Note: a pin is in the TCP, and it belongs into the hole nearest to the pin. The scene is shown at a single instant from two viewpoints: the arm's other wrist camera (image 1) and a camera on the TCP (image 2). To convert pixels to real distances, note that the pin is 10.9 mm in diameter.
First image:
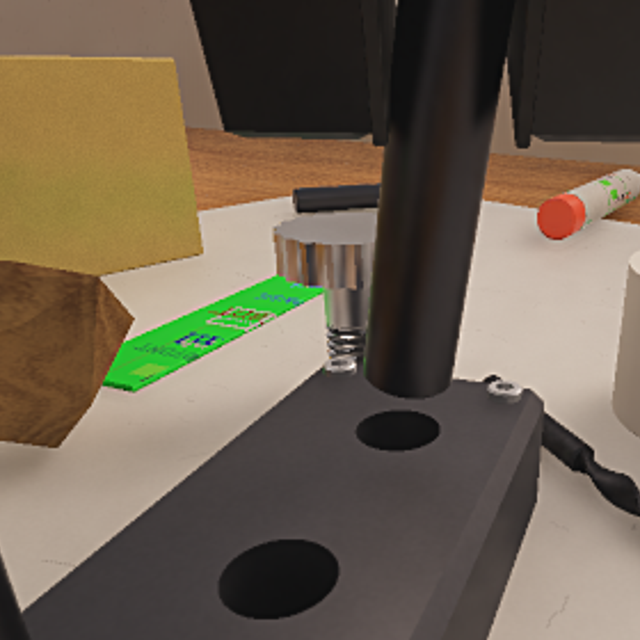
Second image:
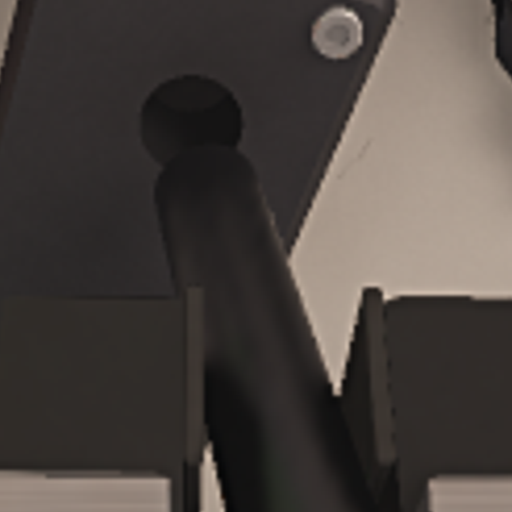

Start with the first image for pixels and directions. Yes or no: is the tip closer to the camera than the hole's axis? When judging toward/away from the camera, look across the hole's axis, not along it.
yes

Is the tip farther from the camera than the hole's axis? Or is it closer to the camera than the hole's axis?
closer

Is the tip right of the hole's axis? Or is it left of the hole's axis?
right

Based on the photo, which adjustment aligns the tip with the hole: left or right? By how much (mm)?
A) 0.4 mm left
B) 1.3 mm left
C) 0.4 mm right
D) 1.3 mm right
B

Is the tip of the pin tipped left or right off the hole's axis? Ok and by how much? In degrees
8 deg left

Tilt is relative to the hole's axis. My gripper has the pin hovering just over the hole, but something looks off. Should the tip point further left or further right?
Further right.

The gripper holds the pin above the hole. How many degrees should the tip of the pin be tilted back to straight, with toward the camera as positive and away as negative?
+4°

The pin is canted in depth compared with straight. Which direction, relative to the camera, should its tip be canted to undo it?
Toward the camera
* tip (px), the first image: (407, 378)
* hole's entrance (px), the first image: (398, 429)
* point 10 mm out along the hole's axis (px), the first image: (396, 360)
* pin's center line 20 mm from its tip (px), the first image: (428, 217)
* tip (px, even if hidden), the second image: (205, 189)
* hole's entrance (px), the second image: (190, 125)
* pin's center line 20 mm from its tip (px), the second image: (238, 300)
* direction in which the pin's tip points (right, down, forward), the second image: [-0.11, -0.65, 0.75]
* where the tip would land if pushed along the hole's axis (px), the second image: (204, 152)
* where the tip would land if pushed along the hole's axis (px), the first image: (408, 441)

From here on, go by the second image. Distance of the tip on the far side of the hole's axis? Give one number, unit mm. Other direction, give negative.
3.2

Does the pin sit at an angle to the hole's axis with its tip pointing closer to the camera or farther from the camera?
closer

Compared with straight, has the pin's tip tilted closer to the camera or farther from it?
Closer to the camera.

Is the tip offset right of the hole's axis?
yes

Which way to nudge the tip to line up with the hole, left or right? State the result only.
left
